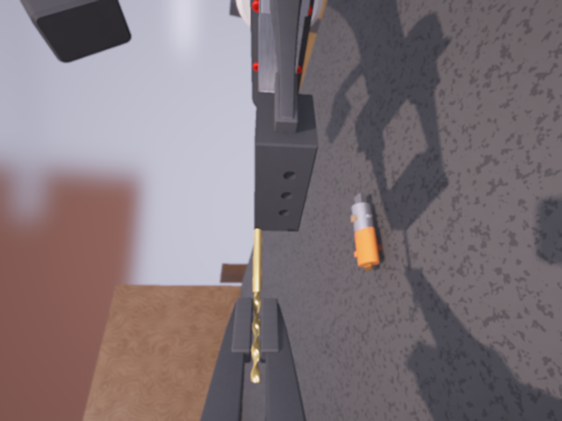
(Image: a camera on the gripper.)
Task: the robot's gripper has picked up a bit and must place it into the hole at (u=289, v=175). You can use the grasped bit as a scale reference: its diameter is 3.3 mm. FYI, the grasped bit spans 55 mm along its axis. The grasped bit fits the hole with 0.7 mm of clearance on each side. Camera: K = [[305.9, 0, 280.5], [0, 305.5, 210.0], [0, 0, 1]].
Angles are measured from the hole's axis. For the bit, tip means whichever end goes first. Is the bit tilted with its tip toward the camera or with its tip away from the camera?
It's tilted 16° with its tip toward the camera.
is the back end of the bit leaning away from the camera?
yes
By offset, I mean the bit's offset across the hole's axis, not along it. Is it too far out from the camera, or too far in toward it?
Too far out from the camera, 24.1 mm.
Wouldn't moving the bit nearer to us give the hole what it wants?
Yes
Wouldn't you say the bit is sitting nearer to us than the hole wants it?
No
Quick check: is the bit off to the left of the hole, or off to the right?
It's off to the left.
